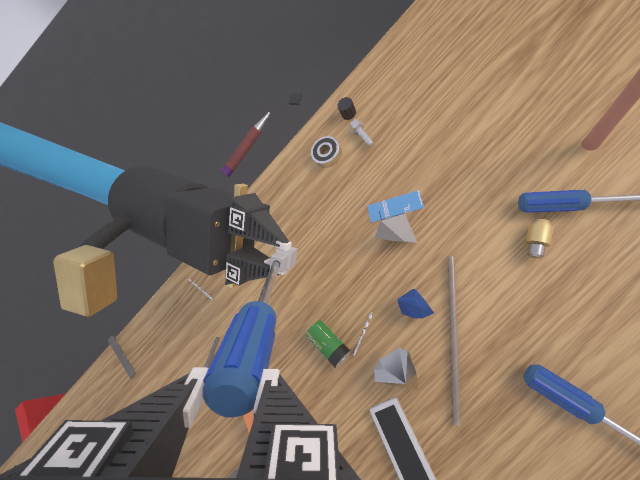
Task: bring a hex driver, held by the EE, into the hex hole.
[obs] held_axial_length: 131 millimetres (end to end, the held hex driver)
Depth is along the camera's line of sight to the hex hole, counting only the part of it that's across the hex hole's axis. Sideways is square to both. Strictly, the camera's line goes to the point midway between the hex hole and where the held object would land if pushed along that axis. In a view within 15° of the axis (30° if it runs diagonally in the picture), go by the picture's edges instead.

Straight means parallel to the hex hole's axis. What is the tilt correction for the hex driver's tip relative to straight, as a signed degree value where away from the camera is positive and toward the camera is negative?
-16.3°
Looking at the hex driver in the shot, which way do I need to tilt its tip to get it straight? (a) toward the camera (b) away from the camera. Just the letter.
a
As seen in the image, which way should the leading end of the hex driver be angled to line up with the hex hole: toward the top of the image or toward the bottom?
bottom
